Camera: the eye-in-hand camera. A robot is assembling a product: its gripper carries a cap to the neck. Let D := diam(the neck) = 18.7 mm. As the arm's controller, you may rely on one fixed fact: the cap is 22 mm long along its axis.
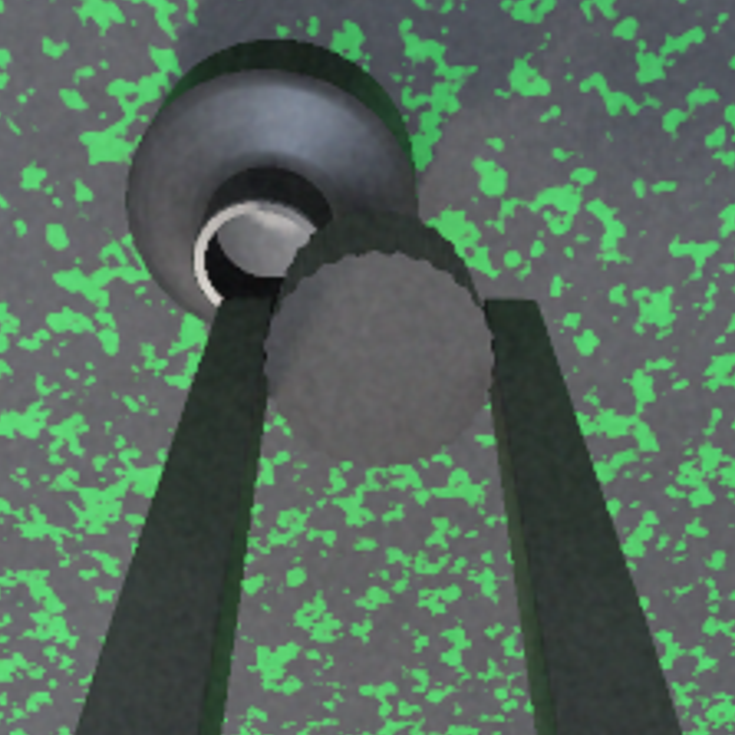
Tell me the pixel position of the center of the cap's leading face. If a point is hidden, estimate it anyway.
[377, 305]
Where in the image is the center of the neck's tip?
[261, 264]
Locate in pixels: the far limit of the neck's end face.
[257, 325]
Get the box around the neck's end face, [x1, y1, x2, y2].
[191, 199, 331, 325]
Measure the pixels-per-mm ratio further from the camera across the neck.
6.7
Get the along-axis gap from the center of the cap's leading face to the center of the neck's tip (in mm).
3.8 mm
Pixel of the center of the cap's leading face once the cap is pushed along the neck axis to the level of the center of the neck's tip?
[377, 292]
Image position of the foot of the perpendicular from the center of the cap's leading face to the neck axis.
[258, 277]
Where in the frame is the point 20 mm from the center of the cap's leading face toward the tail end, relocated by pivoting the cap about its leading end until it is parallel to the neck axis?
[378, 386]
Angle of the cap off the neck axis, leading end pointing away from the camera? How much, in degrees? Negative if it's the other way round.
11
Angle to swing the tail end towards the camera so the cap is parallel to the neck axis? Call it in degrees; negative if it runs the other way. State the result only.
-11
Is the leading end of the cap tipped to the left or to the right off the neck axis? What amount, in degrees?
right, 1°
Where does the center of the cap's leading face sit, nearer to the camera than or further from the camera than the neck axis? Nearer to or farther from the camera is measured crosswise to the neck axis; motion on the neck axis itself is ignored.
further
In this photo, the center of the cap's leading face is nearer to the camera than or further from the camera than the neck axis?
further
